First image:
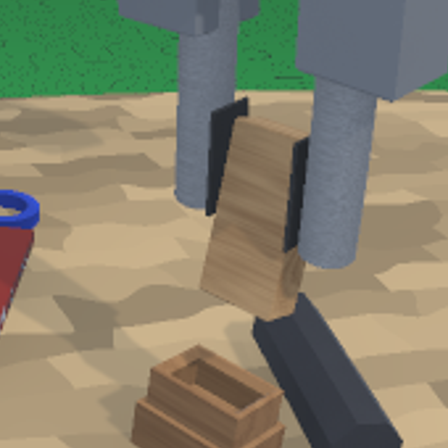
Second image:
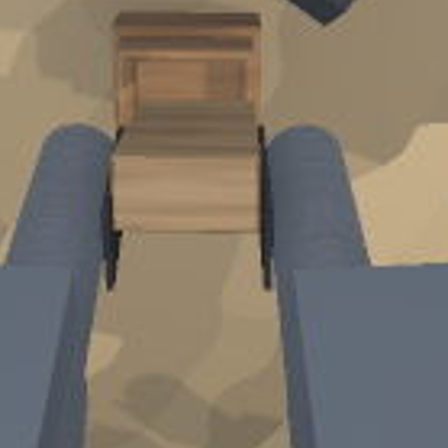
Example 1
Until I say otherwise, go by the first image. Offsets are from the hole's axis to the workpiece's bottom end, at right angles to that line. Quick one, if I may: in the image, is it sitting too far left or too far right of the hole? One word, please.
right

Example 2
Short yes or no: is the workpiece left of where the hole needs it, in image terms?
No

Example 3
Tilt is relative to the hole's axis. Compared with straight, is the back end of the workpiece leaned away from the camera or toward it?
Away from the camera

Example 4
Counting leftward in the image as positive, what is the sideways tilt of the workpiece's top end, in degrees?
-4°

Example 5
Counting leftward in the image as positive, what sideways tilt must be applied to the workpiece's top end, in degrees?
4°
